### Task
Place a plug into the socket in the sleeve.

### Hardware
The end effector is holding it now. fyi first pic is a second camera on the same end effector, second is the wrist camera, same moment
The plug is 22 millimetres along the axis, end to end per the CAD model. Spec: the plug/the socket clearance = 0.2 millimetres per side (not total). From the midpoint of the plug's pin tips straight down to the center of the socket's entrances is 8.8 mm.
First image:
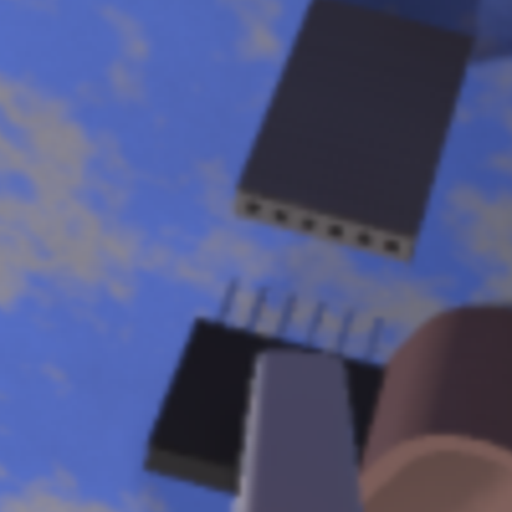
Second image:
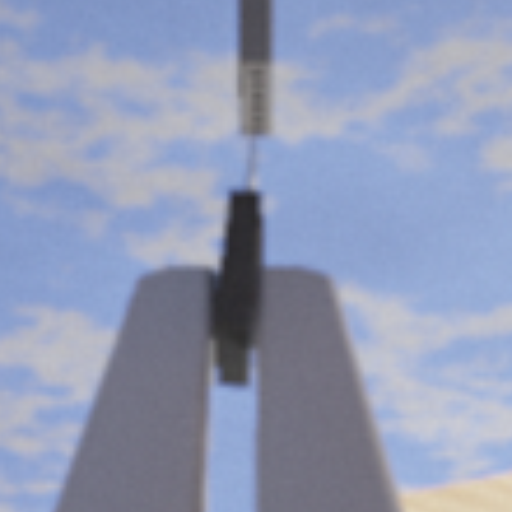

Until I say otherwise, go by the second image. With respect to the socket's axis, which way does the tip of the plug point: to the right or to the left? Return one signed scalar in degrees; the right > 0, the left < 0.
6

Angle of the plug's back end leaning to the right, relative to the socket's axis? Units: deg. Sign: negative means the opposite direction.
-6

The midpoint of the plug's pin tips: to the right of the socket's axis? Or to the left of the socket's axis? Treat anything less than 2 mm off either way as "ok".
ok

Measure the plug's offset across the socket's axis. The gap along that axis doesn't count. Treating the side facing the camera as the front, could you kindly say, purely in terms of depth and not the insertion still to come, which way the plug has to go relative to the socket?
Toward the back

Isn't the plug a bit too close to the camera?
Yes
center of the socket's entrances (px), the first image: (322, 227)
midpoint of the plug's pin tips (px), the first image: (307, 301)
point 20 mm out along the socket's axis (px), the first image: (264, 397)
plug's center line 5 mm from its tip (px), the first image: (294, 340)
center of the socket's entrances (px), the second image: (256, 102)
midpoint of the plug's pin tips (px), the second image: (254, 169)
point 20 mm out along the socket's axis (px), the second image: (254, 266)
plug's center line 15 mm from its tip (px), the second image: (239, 296)
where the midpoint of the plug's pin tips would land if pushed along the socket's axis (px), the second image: (255, 99)
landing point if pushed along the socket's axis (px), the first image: (331, 230)

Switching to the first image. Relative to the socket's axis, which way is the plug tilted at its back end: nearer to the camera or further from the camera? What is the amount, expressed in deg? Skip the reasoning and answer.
nearer, 6 degrees
